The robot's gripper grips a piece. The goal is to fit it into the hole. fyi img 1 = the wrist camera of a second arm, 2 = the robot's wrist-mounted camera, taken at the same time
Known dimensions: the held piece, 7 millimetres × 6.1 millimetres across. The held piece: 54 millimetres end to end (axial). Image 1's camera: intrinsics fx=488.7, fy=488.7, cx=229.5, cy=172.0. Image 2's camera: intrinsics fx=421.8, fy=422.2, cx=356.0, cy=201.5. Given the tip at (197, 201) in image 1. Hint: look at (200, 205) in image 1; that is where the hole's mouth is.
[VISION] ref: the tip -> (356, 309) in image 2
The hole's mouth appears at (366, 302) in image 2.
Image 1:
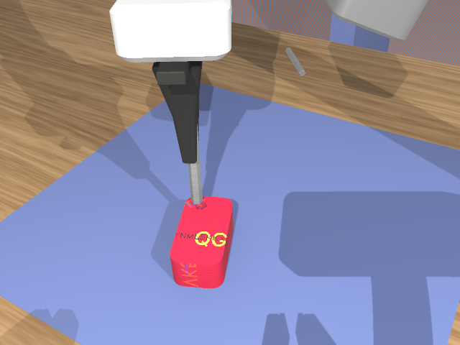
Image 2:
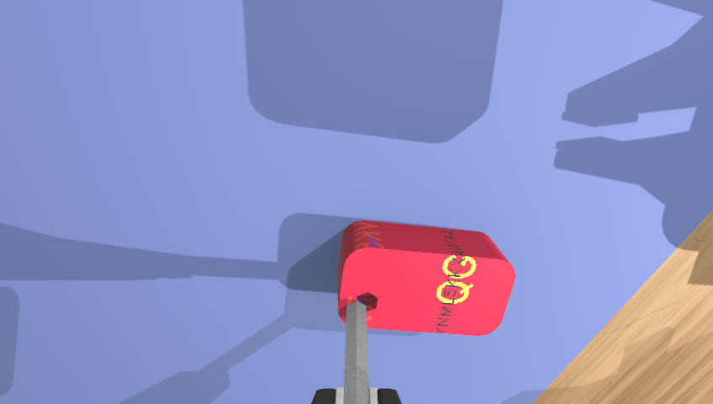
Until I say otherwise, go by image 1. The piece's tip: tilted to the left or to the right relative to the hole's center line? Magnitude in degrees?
1° left

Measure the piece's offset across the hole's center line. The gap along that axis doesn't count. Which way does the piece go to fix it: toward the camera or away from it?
Toward the camera, 3.4 mm.

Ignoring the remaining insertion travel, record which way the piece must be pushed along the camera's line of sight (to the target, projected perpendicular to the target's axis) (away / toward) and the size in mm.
Toward, 3.4 mm

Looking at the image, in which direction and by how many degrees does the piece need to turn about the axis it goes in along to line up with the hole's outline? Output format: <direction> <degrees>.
clockwise 8

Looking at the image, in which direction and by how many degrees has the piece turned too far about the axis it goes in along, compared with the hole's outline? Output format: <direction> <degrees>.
counterclockwise 8

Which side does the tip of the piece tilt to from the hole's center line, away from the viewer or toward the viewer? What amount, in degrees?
4° toward

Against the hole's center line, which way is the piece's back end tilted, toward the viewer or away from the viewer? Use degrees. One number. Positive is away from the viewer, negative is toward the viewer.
4
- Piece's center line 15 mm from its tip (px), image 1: (195, 181)
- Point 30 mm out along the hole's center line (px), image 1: (197, 166)
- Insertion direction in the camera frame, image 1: [0.03, 0.79, 0.62]
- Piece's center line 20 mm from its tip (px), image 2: (356, 354)
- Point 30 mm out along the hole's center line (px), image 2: (376, 373)
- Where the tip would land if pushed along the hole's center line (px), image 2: (356, 308)
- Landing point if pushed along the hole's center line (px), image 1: (197, 202)

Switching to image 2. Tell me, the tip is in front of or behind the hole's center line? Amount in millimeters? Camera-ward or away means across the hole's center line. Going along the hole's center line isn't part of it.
1.9 mm behind
